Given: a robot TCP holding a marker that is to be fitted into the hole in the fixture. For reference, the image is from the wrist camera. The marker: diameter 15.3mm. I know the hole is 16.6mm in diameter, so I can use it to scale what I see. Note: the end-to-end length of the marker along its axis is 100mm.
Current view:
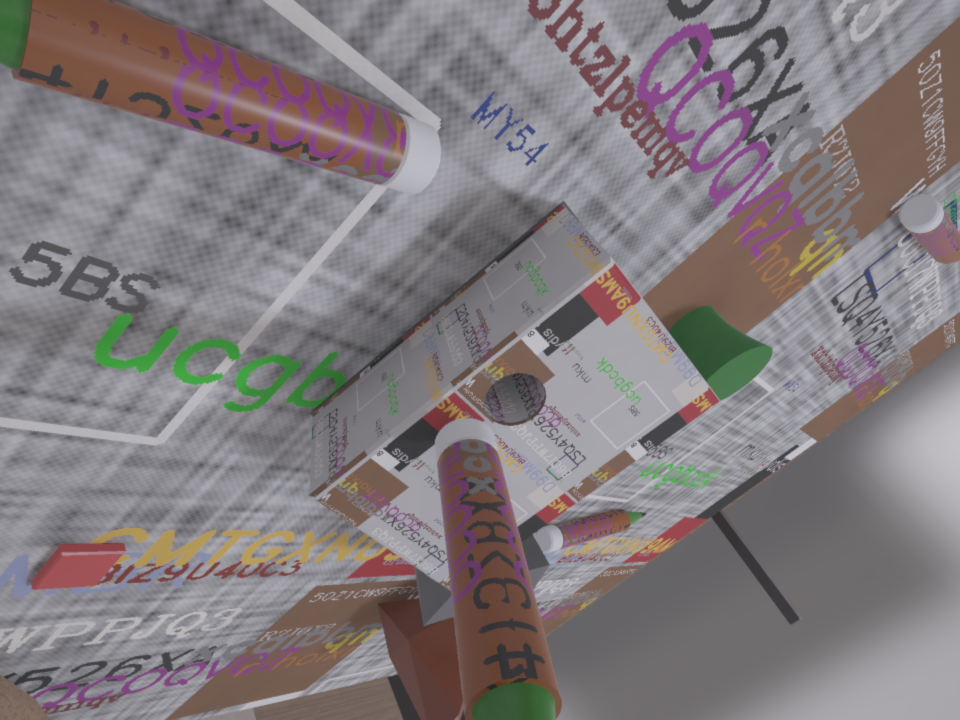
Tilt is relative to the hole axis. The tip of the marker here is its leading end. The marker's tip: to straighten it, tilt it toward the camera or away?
Toward, by 5°.
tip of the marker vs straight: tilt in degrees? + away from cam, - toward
+5°
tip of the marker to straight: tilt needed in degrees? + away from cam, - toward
-5°
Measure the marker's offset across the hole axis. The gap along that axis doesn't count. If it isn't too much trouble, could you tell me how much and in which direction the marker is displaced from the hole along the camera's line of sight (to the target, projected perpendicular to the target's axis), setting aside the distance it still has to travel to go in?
1.9 mm away from the camera
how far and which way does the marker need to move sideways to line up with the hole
15.8 mm right
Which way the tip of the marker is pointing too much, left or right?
It points too much to the right.
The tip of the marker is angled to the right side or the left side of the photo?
It is angled to the right side.
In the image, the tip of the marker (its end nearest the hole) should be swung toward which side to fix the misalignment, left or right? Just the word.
left
